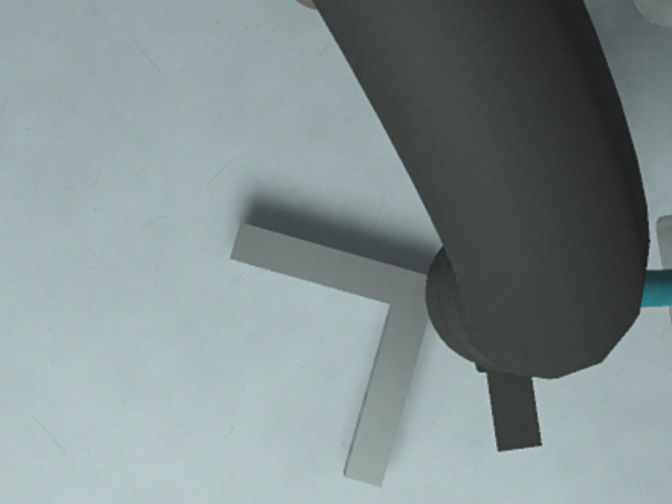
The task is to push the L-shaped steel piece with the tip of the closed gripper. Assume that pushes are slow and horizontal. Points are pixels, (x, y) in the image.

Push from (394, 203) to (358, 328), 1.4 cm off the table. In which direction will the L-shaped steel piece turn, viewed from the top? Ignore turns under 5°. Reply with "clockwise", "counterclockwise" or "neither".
neither
